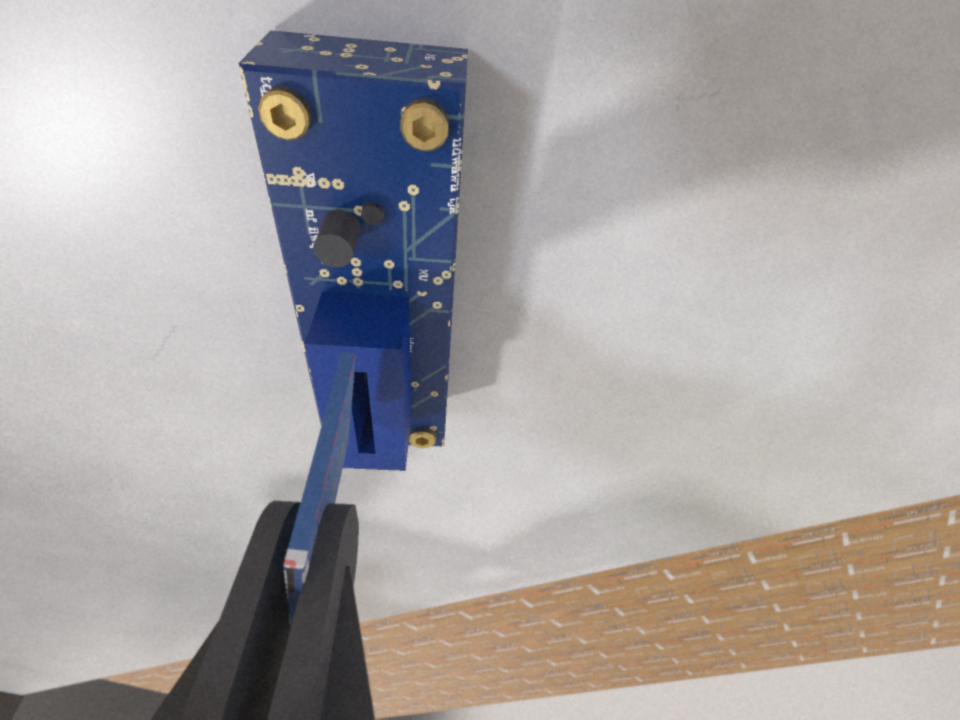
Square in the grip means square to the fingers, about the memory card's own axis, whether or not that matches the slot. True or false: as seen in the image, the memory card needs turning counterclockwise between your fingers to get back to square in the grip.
True
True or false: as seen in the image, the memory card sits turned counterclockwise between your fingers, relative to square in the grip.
False
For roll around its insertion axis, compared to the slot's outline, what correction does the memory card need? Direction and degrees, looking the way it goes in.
Counterclockwise 8°
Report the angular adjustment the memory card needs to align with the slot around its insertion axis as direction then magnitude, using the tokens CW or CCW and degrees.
CCW 8
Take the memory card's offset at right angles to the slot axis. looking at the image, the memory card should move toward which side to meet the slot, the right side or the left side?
the right side
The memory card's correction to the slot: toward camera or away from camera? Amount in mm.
Away from camera, 12.9 mm.
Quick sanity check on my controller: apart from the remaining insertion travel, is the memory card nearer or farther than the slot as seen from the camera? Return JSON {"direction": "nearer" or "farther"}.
{"direction": "nearer"}
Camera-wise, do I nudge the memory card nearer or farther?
farther
